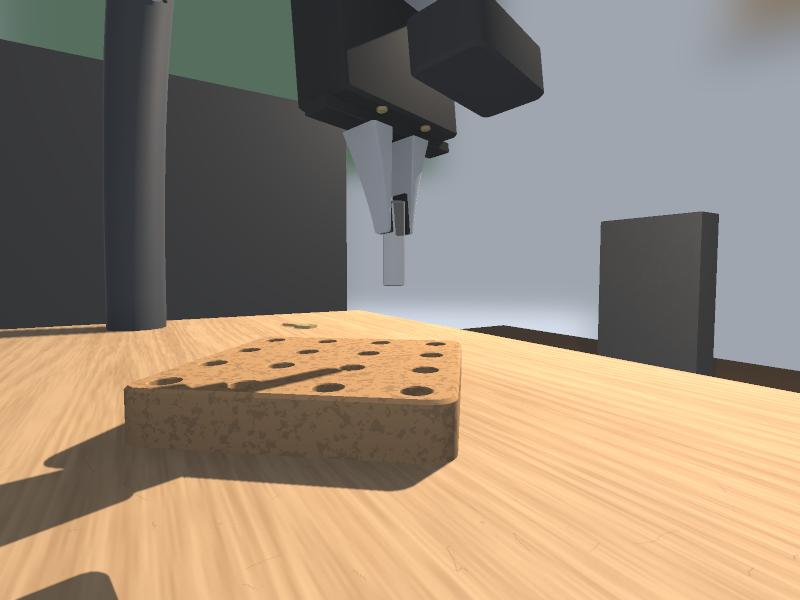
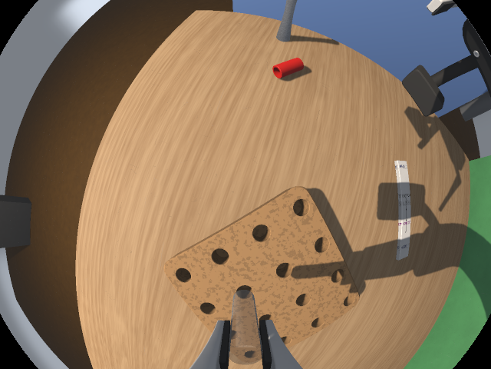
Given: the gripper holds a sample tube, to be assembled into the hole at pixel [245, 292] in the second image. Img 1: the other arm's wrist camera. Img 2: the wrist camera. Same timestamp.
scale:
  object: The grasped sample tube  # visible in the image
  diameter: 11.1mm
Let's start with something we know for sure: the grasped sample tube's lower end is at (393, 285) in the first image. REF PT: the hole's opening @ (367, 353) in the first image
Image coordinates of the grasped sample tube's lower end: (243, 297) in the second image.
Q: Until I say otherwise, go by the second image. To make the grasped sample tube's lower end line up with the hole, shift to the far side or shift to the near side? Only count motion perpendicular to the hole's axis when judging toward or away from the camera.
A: Far side

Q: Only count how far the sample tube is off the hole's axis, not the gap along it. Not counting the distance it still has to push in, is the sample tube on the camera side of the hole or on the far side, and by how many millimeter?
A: On the camera side, 17.6 mm.

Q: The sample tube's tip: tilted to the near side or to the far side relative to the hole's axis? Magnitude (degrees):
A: 1° to the far side

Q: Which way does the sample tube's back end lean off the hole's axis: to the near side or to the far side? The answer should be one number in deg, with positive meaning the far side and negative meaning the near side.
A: -1

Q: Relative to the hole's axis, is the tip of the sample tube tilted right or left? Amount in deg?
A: 1° left
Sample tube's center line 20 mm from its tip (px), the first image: (393, 246)
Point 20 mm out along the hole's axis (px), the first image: (367, 316)
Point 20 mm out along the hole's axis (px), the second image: (245, 306)
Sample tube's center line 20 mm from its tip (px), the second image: (244, 319)
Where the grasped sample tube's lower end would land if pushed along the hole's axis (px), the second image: (243, 272)
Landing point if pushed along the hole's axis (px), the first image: (393, 357)

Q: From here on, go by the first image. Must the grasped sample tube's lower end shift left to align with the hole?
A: Yes

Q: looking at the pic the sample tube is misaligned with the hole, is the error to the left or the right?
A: to the right
